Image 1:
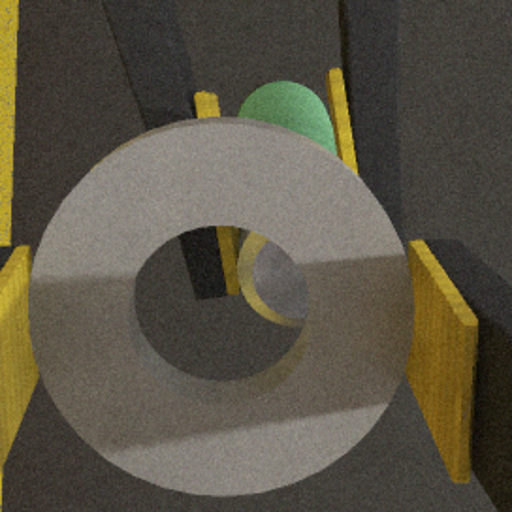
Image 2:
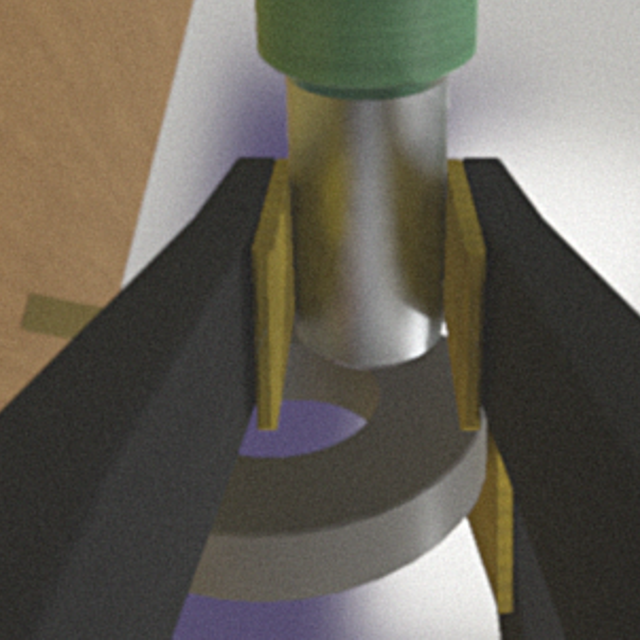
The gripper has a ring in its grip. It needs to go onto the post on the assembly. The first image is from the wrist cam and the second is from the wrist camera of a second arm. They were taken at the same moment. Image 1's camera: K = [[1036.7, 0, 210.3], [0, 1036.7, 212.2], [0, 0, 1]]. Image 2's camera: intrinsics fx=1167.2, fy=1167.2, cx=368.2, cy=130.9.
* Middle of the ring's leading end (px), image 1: [221, 298]
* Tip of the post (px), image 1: [298, 274]
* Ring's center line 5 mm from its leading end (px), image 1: [220, 309]
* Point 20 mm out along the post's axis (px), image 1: [304, 331]
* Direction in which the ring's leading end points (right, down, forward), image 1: [0.03, -0.19, 0.98]
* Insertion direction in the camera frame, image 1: [0.05, -0.26, 0.97]
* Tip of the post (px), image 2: [369, 336]
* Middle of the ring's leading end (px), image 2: [282, 396]
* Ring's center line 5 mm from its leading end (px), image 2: [284, 434]
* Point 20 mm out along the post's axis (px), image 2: [370, 480]
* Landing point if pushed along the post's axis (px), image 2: [279, 342]
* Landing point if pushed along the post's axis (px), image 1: [223, 279]
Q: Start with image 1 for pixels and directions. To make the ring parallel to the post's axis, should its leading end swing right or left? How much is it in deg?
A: Right, 1 degree
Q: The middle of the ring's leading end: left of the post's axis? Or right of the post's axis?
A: Left
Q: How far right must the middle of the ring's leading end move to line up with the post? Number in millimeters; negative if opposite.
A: 10
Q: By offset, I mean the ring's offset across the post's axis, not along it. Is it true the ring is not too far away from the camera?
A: No
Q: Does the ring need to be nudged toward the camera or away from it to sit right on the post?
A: Toward it
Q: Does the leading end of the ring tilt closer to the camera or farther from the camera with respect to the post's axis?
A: Farther
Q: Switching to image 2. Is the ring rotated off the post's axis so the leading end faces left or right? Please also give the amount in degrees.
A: Left, 1 degree
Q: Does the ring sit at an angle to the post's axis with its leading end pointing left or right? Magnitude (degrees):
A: Left, 1 degree
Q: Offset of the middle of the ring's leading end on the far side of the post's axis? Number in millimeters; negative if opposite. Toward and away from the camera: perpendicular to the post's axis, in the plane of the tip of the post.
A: 0
